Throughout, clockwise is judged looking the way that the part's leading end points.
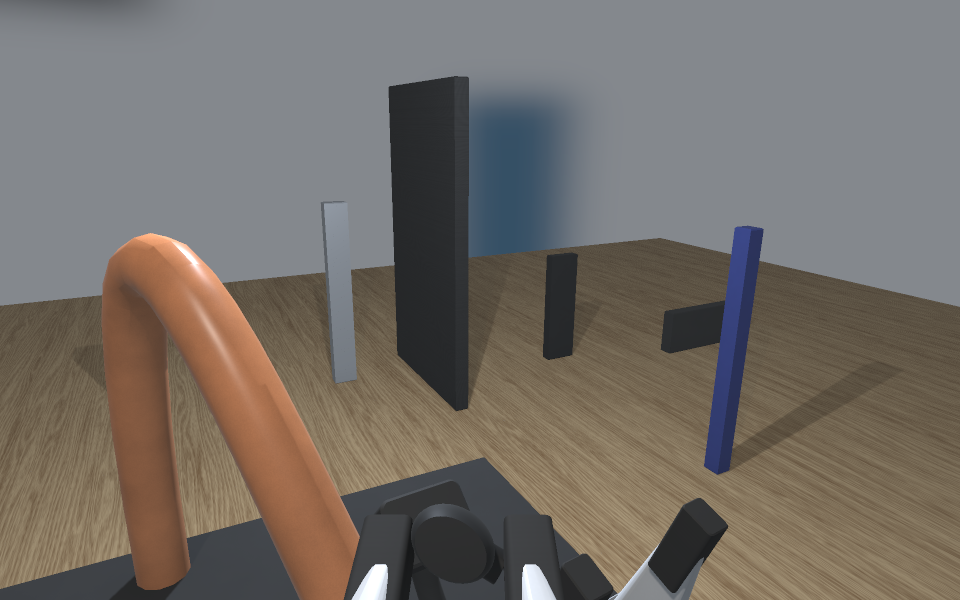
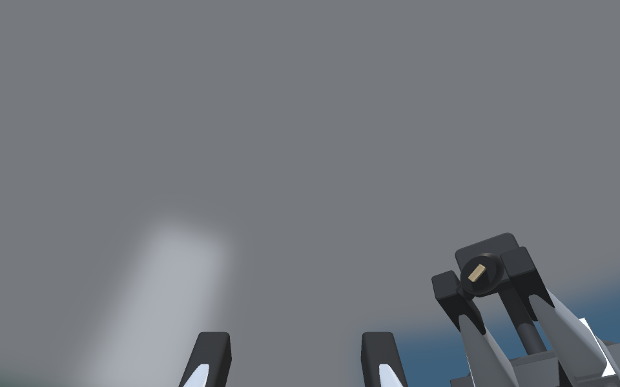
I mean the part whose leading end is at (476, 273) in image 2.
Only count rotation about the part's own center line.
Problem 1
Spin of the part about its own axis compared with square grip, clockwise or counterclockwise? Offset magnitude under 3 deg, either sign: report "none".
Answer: clockwise
